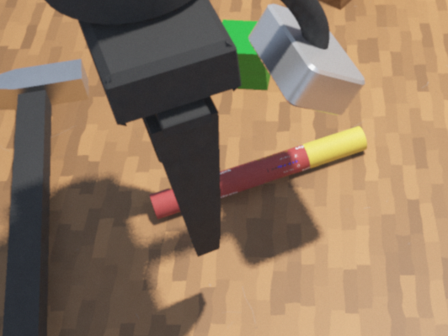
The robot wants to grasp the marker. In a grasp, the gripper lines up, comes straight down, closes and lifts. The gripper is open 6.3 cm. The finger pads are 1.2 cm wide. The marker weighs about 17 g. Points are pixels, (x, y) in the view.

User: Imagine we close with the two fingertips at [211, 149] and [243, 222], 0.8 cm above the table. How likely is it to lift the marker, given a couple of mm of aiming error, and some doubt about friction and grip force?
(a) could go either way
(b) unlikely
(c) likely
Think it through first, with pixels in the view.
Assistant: Way in: clear.
The fingers overlap it by 0.8 cm from their tips.
Width at the pads: 1.5 cm
Once gripped, the pads press on it head-on.
Weight: about 17 g
Center of mass: [262, 170], 2.4 cm horizontally from the middle of where it's gripped
The pads can hold that.
Answer: c
